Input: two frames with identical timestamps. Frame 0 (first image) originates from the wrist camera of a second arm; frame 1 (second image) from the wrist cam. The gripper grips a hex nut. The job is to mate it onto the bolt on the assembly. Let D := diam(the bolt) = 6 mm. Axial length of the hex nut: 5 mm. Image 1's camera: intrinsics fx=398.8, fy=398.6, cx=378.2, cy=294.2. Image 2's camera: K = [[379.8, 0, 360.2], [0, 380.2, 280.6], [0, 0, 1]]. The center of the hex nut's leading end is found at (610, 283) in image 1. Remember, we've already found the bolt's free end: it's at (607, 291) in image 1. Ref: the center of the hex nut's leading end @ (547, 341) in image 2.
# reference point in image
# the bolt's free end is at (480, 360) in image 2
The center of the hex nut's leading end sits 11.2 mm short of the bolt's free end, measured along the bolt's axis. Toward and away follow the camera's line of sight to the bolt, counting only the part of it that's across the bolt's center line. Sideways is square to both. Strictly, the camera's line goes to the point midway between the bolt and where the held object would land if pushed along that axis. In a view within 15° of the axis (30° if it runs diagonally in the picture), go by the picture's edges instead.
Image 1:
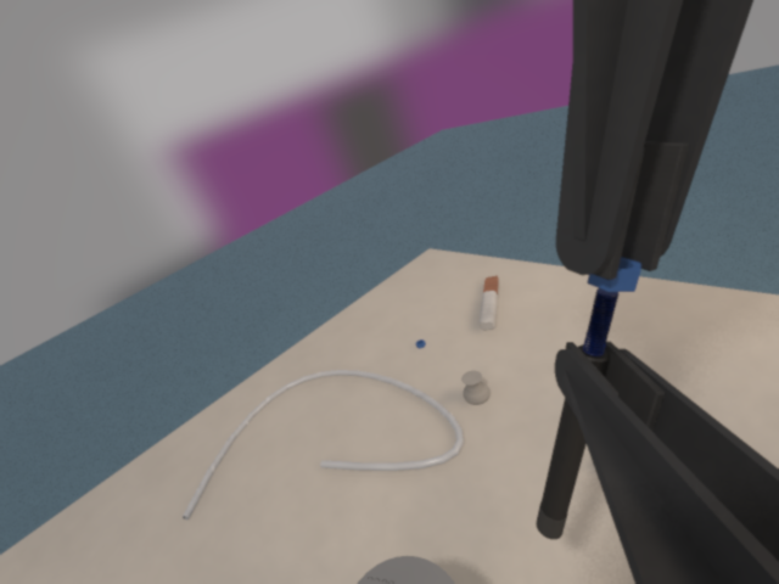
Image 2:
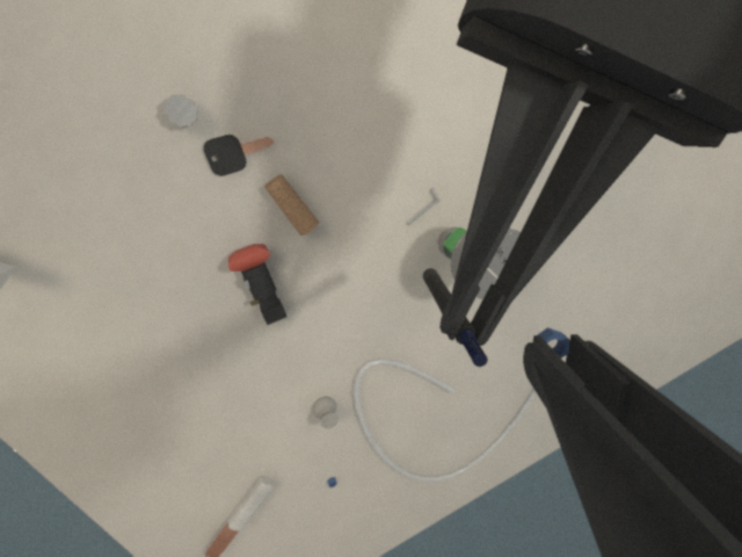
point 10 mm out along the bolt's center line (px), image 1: (615, 258)
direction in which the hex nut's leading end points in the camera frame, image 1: [0.01, 0.90, 0.43]
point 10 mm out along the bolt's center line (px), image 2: (489, 375)
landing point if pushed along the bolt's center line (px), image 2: (533, 326)
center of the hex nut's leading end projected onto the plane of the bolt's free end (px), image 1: (600, 326)
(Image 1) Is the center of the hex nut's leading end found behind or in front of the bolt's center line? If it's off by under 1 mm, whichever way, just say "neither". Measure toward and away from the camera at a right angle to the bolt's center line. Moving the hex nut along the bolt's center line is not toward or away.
in front
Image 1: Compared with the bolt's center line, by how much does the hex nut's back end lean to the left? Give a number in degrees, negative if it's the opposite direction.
0
